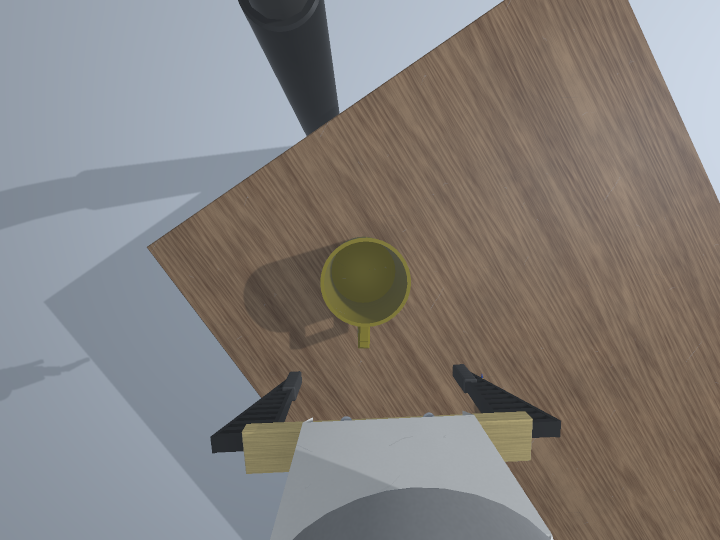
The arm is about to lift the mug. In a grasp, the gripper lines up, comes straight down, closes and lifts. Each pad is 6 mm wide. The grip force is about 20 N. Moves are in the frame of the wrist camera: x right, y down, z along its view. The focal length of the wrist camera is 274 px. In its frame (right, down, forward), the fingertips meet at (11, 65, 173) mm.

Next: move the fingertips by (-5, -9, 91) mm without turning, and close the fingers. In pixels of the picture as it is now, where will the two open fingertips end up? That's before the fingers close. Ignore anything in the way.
(316, 330) and (415, 326)

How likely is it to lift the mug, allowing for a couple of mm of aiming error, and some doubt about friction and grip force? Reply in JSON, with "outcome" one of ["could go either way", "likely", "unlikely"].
{"outcome": "unlikely"}

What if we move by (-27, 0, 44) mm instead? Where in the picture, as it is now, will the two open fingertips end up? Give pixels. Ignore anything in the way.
(279, 355) and (399, 350)

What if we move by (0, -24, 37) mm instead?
(312, 326) and (436, 321)

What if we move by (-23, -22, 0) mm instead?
(266, 342) and (416, 336)

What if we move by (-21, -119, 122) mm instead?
(306, 222) and (394, 218)
